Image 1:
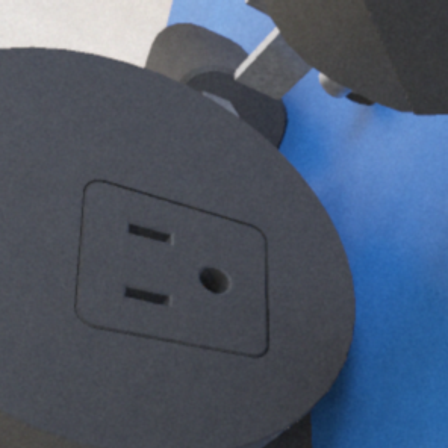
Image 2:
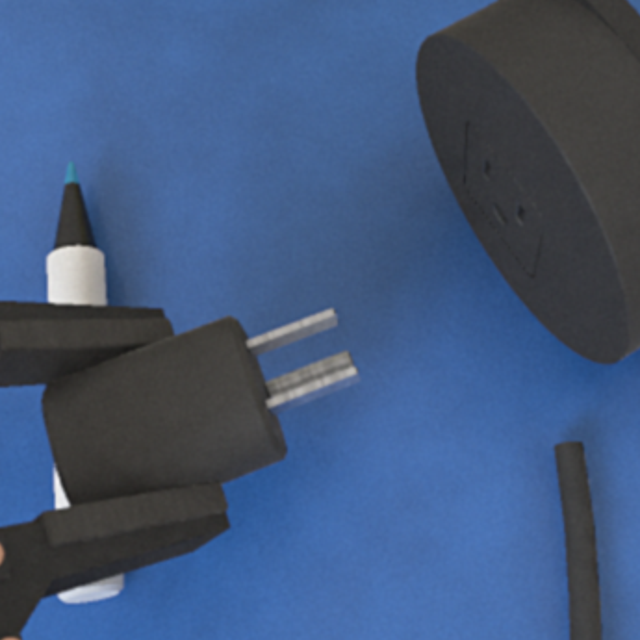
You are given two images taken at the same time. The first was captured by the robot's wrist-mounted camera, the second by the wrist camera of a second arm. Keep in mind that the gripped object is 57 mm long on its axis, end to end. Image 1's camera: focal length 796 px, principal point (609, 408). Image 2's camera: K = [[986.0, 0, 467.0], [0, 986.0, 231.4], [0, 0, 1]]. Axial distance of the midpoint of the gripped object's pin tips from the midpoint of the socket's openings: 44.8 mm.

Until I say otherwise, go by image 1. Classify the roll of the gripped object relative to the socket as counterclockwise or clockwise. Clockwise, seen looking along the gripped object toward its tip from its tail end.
clockwise
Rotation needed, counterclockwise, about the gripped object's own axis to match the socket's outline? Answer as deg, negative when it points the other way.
2
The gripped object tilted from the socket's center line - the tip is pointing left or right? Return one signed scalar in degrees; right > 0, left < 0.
-5
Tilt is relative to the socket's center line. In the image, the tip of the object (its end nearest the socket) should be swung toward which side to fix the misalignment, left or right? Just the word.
right
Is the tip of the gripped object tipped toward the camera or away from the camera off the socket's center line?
away
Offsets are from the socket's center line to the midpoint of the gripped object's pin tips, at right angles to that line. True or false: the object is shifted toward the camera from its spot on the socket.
False
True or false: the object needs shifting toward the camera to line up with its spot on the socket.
True
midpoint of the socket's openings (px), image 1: (181, 271)
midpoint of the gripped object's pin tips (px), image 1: (295, 66)
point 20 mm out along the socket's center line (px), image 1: (226, 215)
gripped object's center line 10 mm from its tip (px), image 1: (328, 33)
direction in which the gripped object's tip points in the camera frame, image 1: [-0.73, 0.18, 0.66]
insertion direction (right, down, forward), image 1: [-0.70, 0.35, 0.62]
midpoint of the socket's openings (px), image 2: (501, 202)
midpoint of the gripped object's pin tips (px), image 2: (350, 351)
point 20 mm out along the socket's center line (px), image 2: (423, 247)
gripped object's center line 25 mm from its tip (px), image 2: (231, 397)
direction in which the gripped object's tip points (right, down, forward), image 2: [0.92, -0.34, 0.17]
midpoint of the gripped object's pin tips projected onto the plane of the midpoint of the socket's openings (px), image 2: (531, 243)
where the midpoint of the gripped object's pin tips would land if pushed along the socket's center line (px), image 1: (184, 217)
